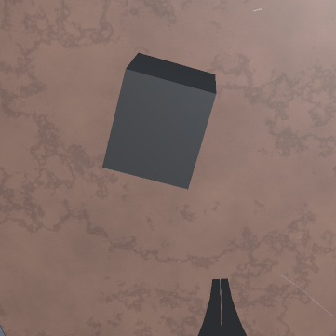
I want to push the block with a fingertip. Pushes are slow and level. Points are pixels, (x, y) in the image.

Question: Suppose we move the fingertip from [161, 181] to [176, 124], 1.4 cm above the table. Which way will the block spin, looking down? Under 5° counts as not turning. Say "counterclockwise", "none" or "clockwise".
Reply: counterclockwise
